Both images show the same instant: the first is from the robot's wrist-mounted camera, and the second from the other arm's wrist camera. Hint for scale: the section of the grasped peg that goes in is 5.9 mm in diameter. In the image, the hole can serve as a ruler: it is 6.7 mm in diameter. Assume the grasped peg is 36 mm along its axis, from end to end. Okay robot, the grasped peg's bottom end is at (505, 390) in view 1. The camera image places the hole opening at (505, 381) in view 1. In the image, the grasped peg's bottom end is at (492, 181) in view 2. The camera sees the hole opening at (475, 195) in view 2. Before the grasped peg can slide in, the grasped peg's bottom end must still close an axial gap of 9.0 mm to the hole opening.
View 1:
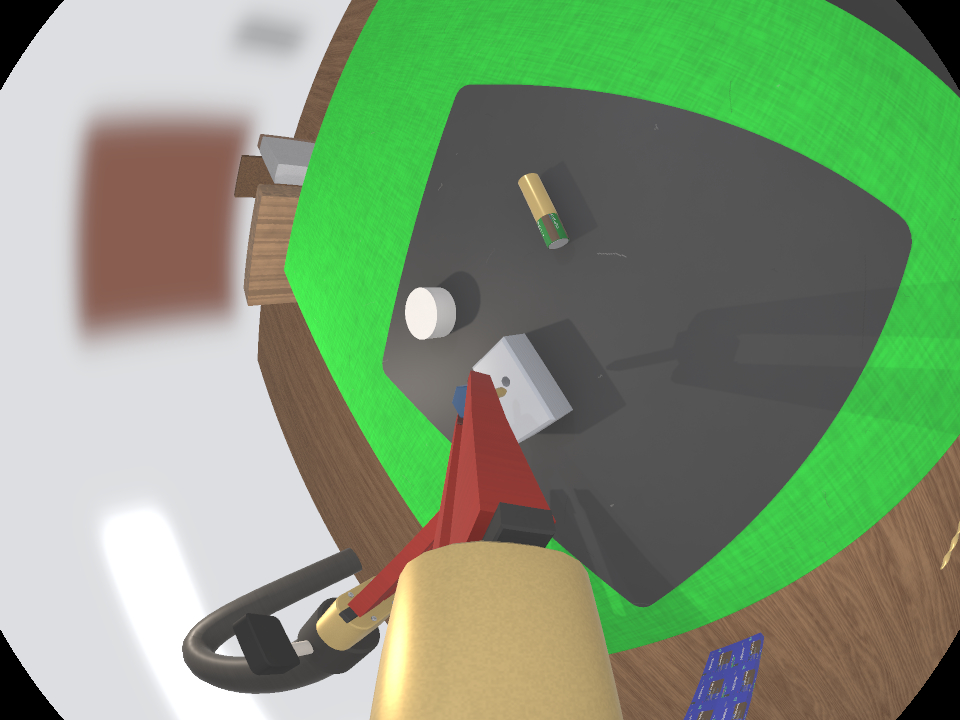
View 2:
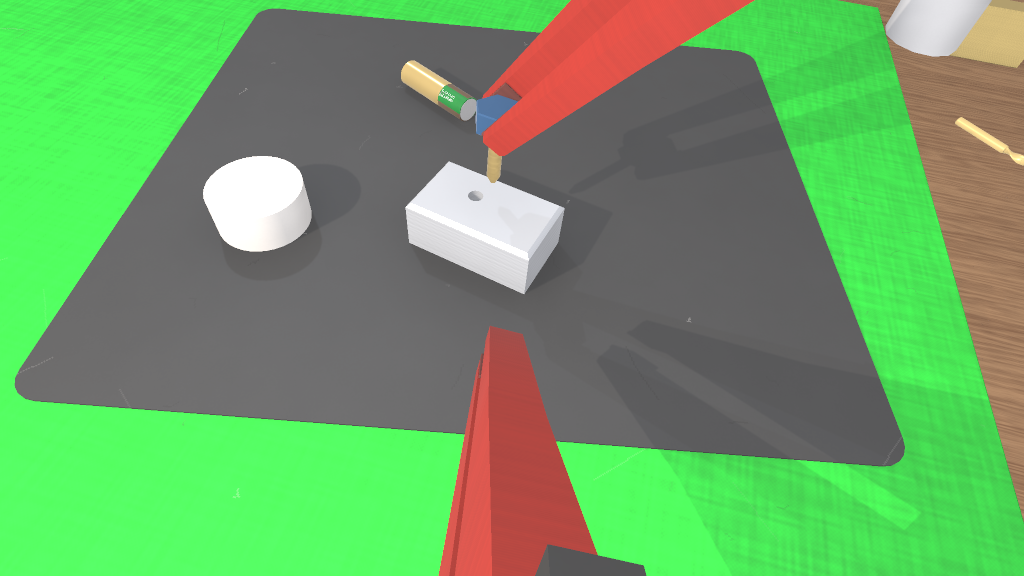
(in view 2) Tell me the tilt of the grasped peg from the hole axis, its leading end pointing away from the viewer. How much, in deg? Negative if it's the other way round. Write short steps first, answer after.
If it were straight, the grasped peg would be seen about 49° from end-on
It's seen about 52° from end-on
Its rear end leans 52 - 49 = 3° away from the viewer, so its leading end points toward the viewer
Final answer: -3
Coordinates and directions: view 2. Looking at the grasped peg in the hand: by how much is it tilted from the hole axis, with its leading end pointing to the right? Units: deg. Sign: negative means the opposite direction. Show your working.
Leading end at (492, 181)
30 mm back along its center line: (497, 120)
If it were straight, that would be at (496, 122)
The difference has a component of 1.7 px to the right
At about 2.56 px/mm, that's 1.7 / 2.56 = 0.7 mm
Its rear end leans asin(0.7 / 30) = 1° that way, so its leading end points to the left
Final answer: -1
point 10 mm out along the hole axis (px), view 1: (495, 384)
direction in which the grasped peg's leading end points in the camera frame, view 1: [0.64, -0.10, 0.76]
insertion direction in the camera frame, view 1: [0.67, -0.14, 0.73]
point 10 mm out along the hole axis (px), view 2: (476, 178)
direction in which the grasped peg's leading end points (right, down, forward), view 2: [-0.09, 0.66, 0.74]
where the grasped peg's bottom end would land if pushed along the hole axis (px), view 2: (492, 196)
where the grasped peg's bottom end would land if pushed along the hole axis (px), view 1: (514, 387)
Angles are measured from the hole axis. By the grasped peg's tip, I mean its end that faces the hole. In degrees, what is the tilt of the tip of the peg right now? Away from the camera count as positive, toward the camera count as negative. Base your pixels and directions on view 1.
+3°
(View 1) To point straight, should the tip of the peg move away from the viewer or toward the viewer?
toward
